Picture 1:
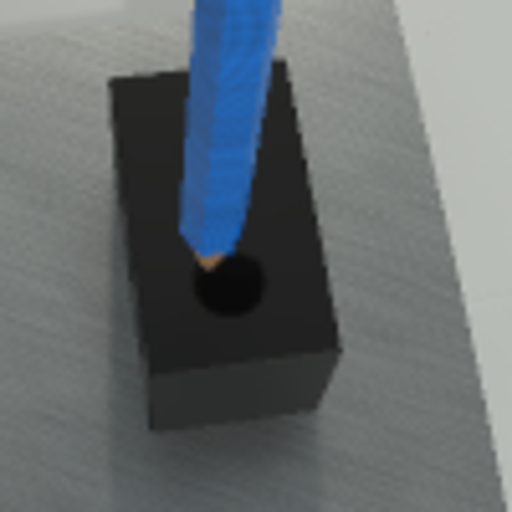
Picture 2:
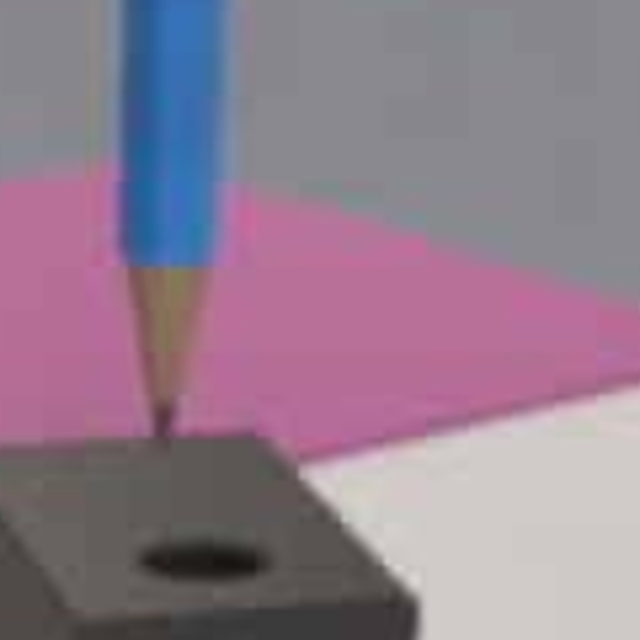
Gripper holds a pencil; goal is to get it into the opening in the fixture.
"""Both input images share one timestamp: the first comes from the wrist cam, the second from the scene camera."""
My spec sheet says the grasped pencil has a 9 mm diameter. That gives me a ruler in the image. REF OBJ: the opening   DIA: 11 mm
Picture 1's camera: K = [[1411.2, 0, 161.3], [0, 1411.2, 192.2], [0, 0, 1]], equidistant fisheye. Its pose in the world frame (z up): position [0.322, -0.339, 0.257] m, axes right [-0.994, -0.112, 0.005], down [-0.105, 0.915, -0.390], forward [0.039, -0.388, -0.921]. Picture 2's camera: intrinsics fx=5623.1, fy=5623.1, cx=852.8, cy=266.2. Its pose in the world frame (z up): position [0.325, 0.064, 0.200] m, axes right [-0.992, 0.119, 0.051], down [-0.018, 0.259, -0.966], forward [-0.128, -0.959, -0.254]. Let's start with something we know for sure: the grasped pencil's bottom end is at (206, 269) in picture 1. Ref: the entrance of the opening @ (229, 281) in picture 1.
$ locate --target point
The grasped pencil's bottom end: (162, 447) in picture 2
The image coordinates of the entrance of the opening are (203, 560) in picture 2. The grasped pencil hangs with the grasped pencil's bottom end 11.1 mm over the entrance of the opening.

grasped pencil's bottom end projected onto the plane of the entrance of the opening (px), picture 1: (204, 293)
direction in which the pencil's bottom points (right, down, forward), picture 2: [-0.06, 0.96, 0.26]
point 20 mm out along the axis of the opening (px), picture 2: (208, 343)
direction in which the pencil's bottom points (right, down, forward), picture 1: [-0.01, 0.38, 0.93]
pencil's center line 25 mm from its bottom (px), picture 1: (214, 208)
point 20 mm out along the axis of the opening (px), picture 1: (236, 236)
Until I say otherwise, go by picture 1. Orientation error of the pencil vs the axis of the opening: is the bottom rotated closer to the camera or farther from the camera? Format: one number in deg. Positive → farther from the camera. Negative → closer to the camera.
+1
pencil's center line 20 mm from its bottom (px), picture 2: (168, 227)
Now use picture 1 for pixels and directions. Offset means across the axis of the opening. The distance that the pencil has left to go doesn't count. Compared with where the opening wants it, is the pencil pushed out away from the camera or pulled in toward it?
Pulled in
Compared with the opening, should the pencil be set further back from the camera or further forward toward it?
Further back
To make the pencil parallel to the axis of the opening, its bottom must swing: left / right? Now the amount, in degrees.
0°
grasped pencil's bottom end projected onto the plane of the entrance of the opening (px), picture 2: (160, 568)
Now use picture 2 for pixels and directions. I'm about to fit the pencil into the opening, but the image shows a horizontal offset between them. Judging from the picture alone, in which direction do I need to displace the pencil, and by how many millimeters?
Right, 3.8 mm.
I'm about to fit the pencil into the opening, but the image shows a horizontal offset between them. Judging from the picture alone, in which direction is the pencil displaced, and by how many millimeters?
Left, 3.8 mm.
